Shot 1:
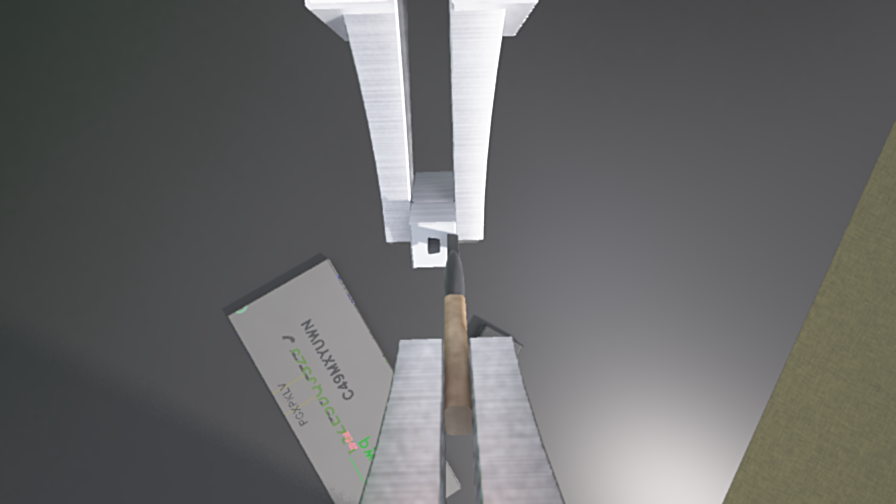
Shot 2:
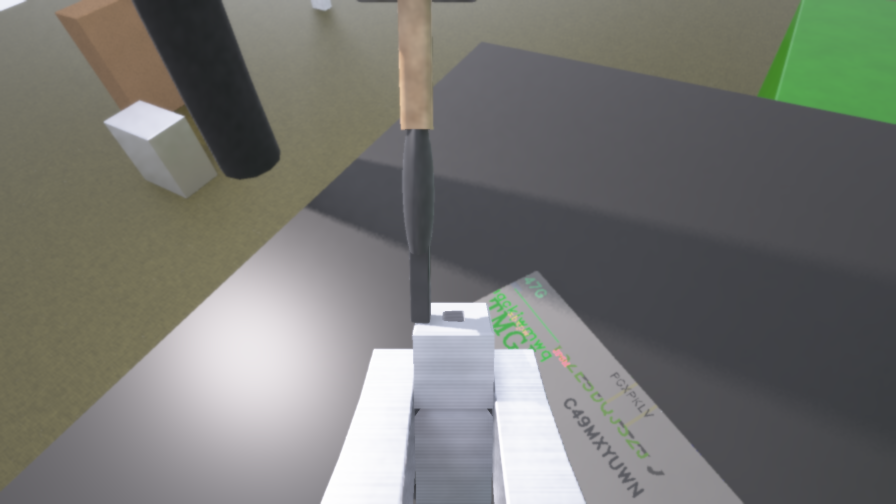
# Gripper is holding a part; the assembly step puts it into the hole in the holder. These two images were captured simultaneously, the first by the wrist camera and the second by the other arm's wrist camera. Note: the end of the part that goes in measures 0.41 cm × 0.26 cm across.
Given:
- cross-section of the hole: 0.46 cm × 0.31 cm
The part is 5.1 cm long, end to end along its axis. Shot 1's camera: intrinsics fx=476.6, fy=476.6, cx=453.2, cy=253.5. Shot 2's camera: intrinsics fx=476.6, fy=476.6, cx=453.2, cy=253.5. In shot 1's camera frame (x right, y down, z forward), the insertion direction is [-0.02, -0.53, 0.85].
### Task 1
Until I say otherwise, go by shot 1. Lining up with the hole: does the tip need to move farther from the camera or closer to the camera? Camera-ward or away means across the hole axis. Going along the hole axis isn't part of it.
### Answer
farther

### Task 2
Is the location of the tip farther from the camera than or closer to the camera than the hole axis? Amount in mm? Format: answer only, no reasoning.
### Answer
1.5 mm closer

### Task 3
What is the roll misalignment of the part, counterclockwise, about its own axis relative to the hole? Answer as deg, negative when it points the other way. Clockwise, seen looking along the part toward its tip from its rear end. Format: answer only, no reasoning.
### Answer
0

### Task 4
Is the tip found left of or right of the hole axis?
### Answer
right

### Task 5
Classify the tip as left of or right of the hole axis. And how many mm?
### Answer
4.4 mm right
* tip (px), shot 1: (452, 240)
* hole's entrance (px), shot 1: (433, 246)
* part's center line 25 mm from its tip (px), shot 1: (454, 307)
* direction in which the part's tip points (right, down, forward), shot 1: [-0.02, -0.51, 0.86]
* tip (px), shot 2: (421, 318)
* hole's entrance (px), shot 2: (453, 315)
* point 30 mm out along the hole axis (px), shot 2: (453, 91)
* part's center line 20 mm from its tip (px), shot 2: (418, 171)
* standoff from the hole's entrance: 0.2 mm
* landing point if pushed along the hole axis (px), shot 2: (421, 319)
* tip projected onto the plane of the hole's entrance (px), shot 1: (452, 240)
